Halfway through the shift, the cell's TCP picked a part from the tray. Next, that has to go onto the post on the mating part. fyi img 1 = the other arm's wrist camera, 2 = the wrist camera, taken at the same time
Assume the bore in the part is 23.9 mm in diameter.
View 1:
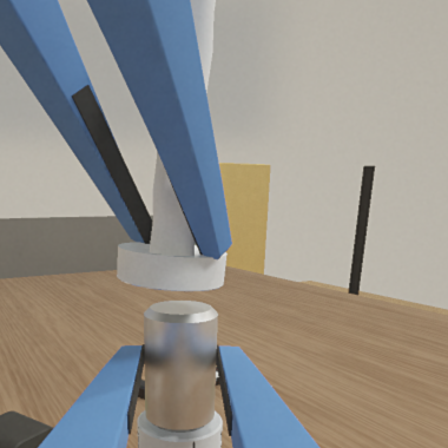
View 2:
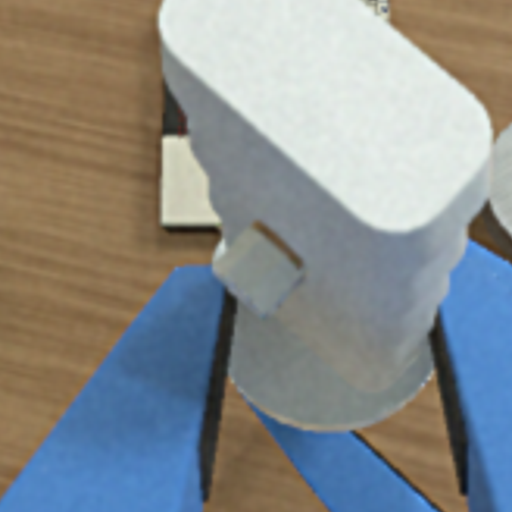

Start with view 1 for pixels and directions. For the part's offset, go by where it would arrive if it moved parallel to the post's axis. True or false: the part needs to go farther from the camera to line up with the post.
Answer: True

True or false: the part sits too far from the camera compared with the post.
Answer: False

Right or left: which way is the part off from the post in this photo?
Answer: It's off to the left.

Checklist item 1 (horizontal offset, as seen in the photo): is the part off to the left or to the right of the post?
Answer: Left
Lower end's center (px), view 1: (170, 279)
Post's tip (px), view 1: (180, 307)
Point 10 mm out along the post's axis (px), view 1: (181, 273)
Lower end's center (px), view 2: (329, 313)
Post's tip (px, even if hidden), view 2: (309, 272)
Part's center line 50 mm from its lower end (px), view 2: (326, 196)
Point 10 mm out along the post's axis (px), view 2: (303, 257)
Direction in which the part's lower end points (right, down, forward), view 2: [0.02, 0.22, 0.98]
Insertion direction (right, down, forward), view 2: [0.08, 0.17, 0.98]
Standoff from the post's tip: 9 mm
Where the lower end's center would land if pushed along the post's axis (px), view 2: (333, 324)
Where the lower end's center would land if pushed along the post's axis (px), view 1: (170, 312)

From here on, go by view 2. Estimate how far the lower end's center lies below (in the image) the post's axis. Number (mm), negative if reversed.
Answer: 7

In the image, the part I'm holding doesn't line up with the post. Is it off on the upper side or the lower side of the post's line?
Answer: lower

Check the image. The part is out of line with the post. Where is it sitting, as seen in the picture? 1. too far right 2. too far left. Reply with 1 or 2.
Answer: 1

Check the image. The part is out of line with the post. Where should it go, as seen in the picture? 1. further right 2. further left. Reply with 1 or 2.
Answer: 2
